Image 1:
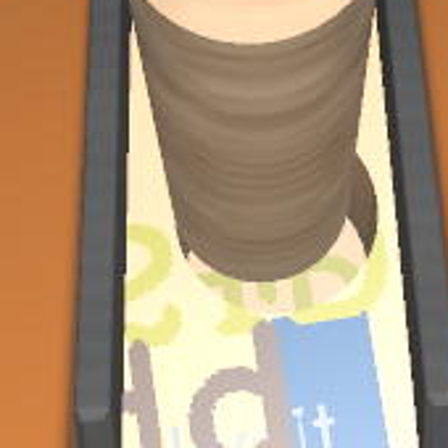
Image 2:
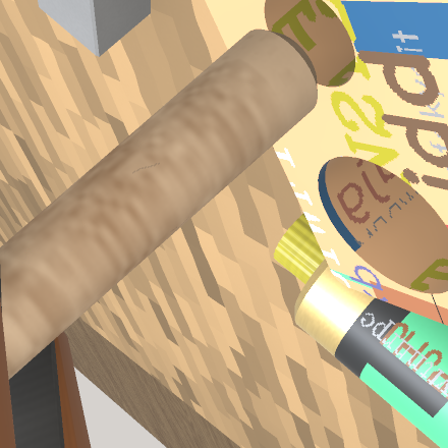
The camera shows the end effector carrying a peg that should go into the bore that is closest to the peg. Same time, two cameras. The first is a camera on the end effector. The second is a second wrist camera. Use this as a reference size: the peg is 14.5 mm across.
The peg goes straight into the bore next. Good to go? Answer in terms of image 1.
Not yet. Shift the peg 1.3 mm right. Then push it straight in.
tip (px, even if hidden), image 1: (260, 200)
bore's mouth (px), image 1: (276, 213)
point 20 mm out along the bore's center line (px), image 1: (276, 153)
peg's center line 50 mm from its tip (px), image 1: (253, 9)
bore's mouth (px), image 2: (308, 37)
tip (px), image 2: (288, 63)
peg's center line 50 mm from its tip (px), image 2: (31, 289)
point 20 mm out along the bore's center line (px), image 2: (208, 125)
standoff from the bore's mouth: 4.4 mm
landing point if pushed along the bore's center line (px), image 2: (310, 44)
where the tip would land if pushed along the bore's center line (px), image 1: (261, 212)

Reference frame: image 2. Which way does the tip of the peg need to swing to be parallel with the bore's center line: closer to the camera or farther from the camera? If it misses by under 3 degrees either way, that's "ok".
ok
